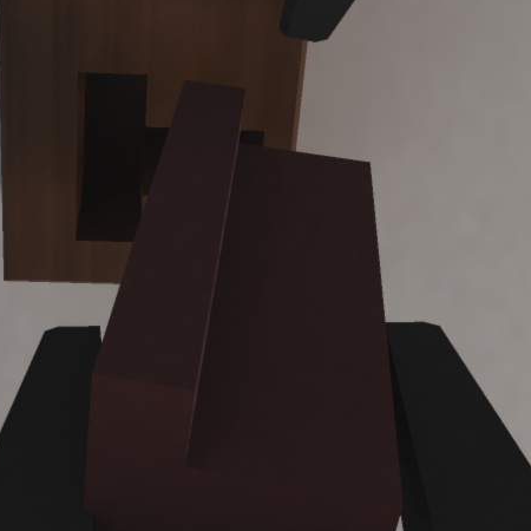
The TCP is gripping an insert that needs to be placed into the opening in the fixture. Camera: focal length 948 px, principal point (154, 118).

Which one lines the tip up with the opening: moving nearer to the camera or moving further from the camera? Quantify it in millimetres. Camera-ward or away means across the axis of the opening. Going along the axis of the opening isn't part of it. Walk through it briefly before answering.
Tip at (268, 178), opening at (169, 162)
Gap along the axis ≈ 13.5 mm
Pushed straight in, it lands at (258, 142)
Its miss has a component of 4.7 px nearer to the camera
Scale that way ≈ 5.44 px/mm
Offset = 4.7 / 5.44 = 0.9 mm
Final answer: 0.9 mm further
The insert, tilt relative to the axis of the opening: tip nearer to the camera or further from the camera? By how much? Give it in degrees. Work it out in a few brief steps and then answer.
If it were straight, the insert would be seen about 27° from end-on
It's seen about 30° from end-on
Its rear end leans 30 - 27 = 3° further from the camera, so its tip points nearer to the camera
Final answer: 3 degrees nearer
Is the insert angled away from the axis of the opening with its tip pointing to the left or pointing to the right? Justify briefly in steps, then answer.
Tip at (268, 178)
50 mm back along its center line: (245, 411)
If it were straight, that would be at (329, 389)
The difference has a component of 85.6 px to the left
At about 9.53 px/mm, that's 85.6 / 9.53 = 9.0 mm
Its rear end leans asin(9.0 / 50) = 10° that way, so its tip points to the right
Final answer: Right
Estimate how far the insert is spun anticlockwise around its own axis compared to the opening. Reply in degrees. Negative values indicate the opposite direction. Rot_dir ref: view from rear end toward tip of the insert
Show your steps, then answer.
Across its tip, its midline runs from (175, 164) to (363, 192)
Matched to the opening, that would run from (175, 167) to (364, 188)
So it's rolled about 2° clockwise
Final answer: -2
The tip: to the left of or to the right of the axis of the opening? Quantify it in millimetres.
15.2 mm right
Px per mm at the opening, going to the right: 6.0
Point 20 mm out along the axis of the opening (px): (173, 220)
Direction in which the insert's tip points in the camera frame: [0.16, -0.44, 0.88]
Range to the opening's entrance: 15.9 cm
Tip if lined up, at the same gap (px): (171, 199)
